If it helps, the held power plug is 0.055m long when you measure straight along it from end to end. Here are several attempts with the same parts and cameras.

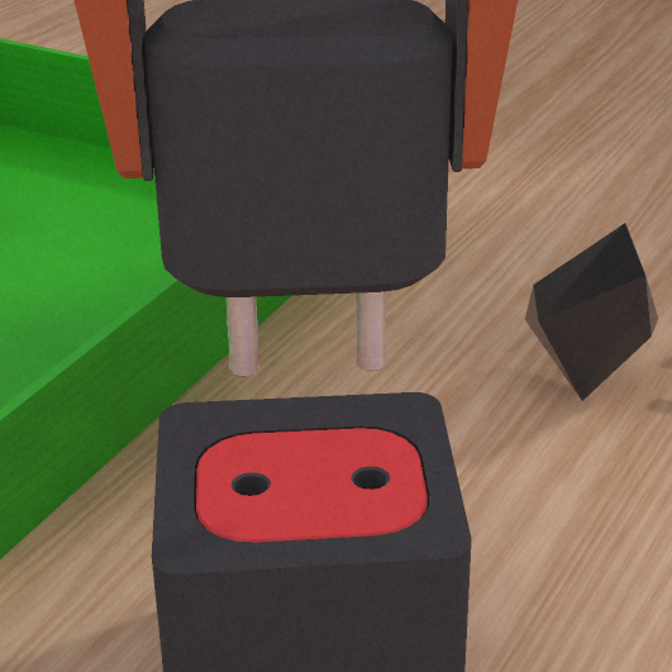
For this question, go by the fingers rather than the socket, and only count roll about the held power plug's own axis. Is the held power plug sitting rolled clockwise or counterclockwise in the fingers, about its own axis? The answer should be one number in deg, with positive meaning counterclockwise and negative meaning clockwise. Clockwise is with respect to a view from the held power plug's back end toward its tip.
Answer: 0
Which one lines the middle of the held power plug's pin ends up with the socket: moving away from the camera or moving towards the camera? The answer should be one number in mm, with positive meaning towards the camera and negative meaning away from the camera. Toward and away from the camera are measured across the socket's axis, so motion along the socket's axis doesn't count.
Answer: 0.0
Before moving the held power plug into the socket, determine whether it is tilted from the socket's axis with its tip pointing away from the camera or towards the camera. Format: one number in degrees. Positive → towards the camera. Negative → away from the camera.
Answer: 0
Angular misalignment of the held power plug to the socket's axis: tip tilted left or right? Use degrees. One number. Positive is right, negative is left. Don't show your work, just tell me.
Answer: 0
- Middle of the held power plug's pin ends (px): x=308, y=368
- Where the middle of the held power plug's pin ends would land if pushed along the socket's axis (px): x=310, y=480

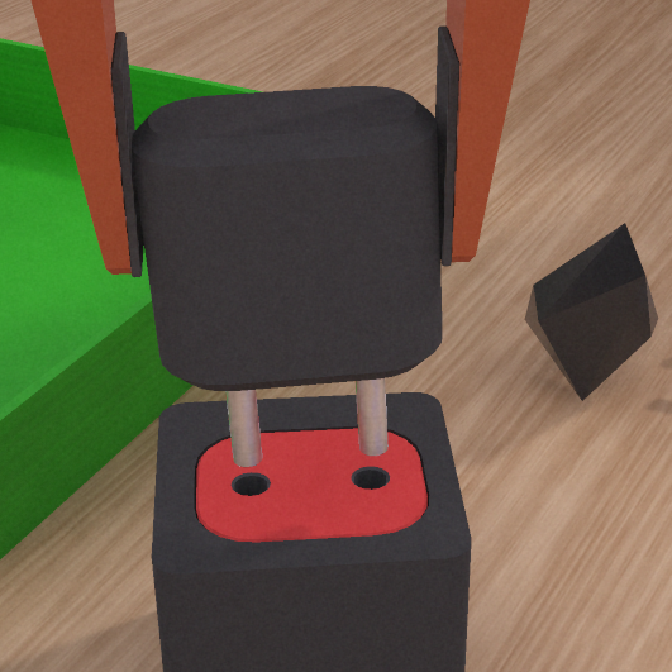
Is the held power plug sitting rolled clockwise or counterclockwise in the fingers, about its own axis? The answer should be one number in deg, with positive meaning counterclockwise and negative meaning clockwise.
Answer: 0
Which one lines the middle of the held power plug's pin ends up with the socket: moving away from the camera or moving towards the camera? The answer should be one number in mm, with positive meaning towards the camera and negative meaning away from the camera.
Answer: -7.5
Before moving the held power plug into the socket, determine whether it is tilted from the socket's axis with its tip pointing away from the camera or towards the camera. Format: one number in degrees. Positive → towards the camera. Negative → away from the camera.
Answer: 2
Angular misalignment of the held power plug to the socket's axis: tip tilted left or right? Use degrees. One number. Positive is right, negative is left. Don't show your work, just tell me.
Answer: 3
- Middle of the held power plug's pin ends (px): x=311, y=455
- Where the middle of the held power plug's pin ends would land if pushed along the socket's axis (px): x=312, y=509

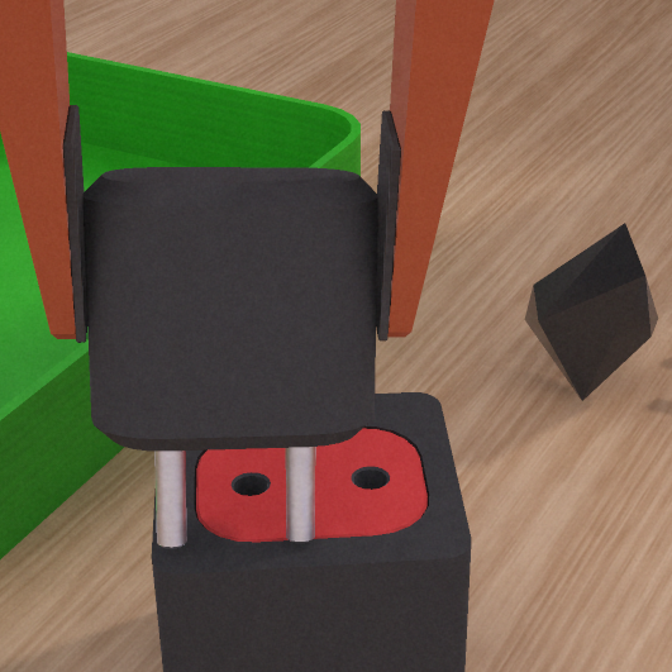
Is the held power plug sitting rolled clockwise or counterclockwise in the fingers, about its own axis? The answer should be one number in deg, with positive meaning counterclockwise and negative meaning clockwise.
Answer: 1
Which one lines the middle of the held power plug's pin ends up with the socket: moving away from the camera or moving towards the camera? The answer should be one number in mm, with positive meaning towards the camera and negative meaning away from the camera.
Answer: -15.9
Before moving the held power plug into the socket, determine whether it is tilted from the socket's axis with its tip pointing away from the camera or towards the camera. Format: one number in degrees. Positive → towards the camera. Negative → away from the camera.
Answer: 17
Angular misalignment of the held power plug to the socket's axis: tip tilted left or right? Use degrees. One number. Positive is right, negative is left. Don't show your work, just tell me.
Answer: -2
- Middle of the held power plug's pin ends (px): x=236, y=542
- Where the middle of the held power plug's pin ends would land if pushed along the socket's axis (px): x=237, y=547

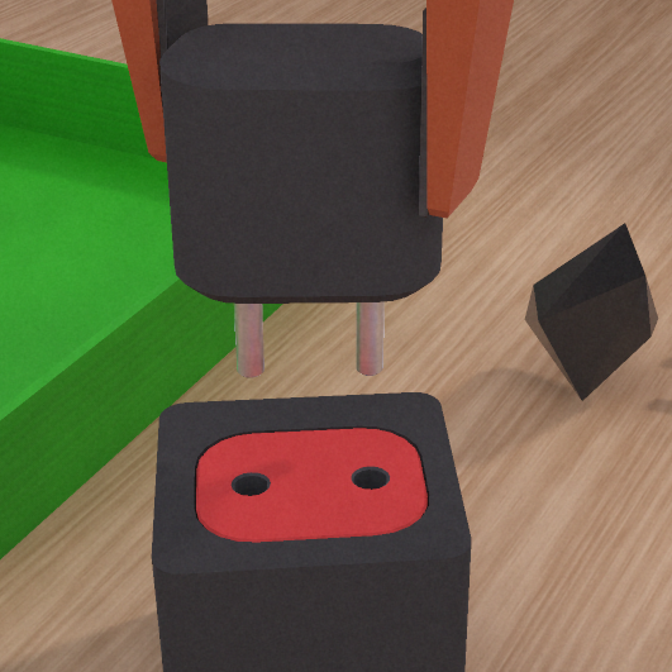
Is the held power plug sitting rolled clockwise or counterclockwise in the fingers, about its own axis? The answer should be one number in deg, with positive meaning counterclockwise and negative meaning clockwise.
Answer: 26
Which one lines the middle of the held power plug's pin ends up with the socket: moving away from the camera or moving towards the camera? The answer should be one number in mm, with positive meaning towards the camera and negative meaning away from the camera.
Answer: 11.4
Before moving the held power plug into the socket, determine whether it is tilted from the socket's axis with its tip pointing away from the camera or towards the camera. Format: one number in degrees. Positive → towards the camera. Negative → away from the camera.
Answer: 0
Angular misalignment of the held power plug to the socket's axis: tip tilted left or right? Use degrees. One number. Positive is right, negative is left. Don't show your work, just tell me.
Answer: 0
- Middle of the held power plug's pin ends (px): x=310, y=371
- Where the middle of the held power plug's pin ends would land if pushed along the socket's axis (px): x=312, y=439
